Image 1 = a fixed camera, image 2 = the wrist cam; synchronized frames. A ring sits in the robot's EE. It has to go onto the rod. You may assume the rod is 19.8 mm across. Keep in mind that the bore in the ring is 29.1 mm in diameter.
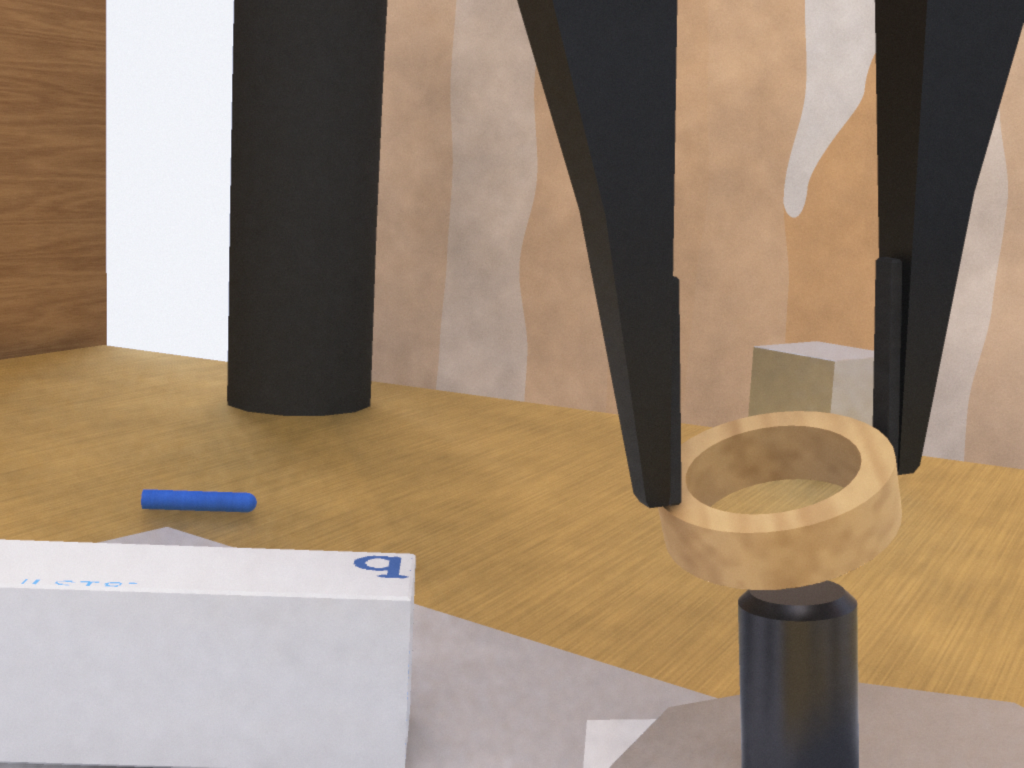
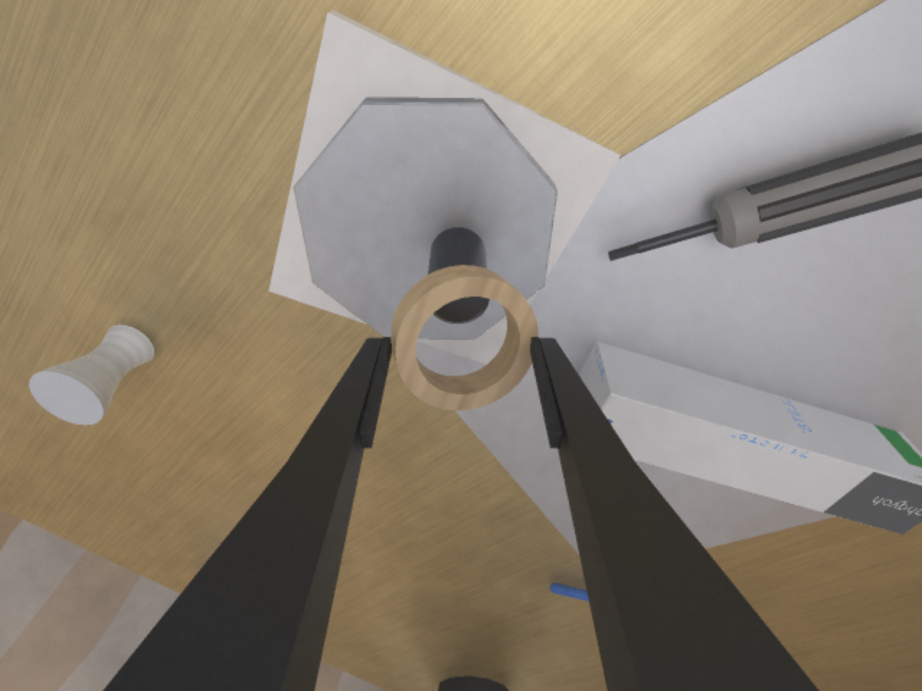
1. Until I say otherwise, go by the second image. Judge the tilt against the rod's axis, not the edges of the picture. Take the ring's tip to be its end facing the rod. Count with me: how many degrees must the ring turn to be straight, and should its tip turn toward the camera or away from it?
12 degrees, toward the camera.

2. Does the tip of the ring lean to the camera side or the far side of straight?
It leans to the far side, by 12°.

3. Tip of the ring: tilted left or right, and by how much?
Left by 14°

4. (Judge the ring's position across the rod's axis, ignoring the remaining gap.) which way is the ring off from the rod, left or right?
right

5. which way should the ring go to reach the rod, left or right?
left

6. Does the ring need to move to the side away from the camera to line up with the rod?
No

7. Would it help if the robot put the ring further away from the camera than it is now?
No
